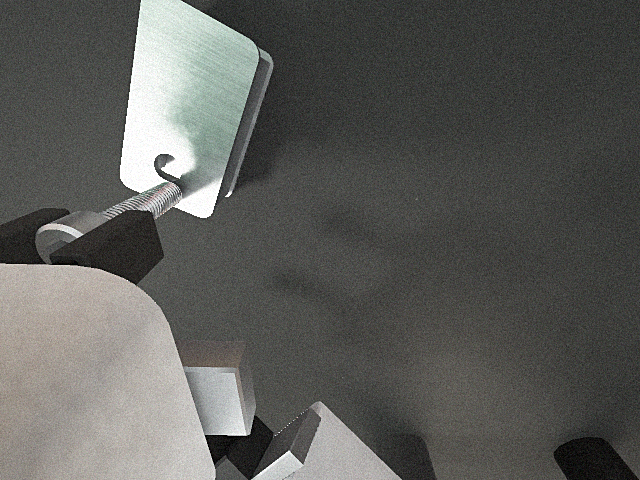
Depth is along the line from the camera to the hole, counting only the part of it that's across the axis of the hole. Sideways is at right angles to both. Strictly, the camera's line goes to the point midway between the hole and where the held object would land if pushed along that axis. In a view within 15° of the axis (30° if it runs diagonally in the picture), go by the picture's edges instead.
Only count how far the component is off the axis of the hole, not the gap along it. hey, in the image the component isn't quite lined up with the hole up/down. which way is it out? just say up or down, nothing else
down

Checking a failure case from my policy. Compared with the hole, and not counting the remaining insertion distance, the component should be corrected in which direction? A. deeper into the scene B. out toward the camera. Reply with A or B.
B

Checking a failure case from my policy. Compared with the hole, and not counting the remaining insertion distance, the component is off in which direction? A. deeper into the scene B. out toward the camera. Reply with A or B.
A

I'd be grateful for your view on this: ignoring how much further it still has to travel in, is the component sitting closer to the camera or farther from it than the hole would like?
farther
